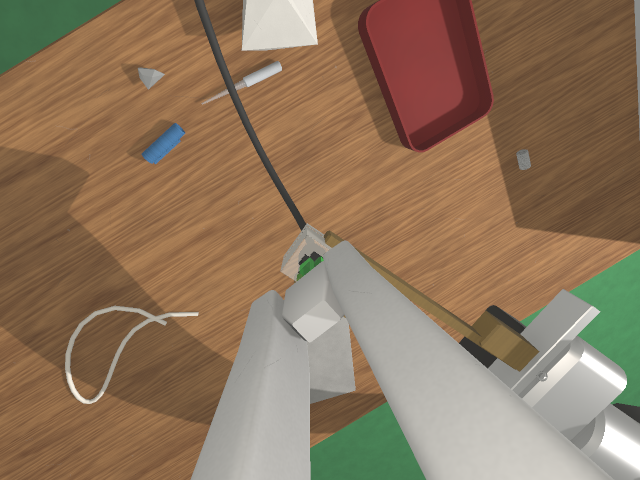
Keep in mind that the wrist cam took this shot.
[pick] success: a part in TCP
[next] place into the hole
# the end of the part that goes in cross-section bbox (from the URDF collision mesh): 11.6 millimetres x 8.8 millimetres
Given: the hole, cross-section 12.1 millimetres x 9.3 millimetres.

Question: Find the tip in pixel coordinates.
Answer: [314, 271]
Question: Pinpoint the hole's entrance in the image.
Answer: [312, 266]
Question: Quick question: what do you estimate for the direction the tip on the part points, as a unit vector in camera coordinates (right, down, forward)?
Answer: [-0.03, -0.27, 0.96]
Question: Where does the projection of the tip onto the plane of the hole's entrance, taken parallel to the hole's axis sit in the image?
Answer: [313, 253]
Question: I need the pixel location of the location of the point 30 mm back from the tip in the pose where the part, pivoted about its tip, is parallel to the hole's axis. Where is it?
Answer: [315, 307]
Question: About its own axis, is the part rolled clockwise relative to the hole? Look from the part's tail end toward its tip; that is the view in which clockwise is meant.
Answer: Yes
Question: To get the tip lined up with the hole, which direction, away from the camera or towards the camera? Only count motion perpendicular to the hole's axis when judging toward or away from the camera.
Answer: Away
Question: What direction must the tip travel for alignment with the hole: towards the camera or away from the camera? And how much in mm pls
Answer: Away, 6 mm
